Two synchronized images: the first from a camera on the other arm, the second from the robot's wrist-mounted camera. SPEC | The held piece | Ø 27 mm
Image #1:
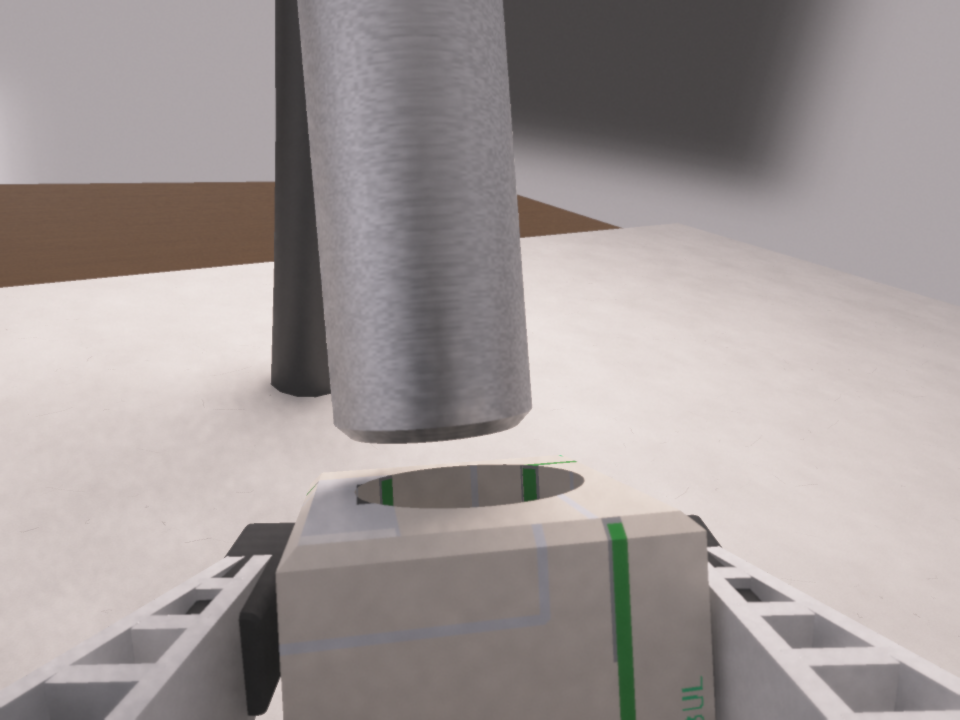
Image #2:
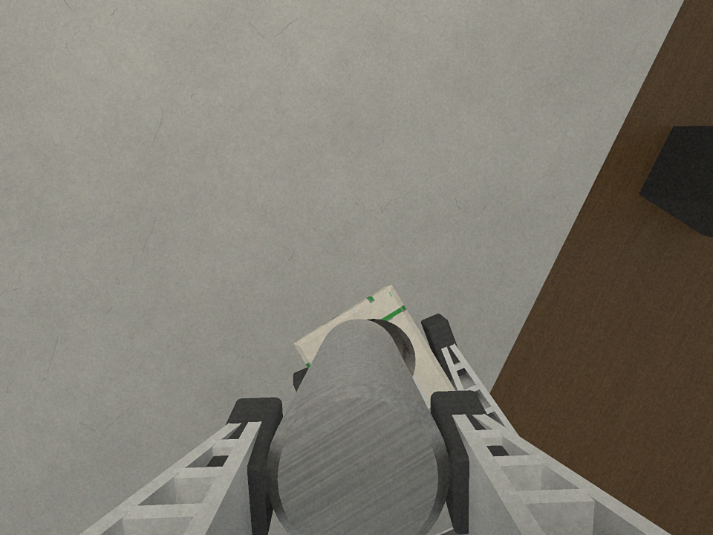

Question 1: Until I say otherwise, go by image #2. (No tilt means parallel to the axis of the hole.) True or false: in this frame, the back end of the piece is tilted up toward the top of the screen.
False
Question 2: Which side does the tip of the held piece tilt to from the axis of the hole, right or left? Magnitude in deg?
right, 0.6°
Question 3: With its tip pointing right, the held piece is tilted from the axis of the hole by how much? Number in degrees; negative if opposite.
0.6
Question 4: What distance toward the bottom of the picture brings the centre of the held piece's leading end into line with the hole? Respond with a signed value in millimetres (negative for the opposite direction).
2
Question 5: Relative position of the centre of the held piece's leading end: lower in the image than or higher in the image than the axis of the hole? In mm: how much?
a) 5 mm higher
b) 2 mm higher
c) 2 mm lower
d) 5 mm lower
b
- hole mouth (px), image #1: (470, 482)
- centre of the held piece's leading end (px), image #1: (435, 428)
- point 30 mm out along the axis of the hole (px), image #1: (458, 255)
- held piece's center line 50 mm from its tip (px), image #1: (405, 58)
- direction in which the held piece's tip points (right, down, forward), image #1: [0.08, 1.00, 0.04]
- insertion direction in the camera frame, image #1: [0.05, 1.00, 0.01]
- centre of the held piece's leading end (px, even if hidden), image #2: (358, 357)
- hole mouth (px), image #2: (373, 360)
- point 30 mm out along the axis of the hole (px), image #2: (377, 373)
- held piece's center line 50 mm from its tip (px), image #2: (358, 390)
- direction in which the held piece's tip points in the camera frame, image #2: [0.00, 0.01, 1.00]
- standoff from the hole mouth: 7 mm
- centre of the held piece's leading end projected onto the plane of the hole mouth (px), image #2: (358, 355)
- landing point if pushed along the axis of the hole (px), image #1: (437, 479)
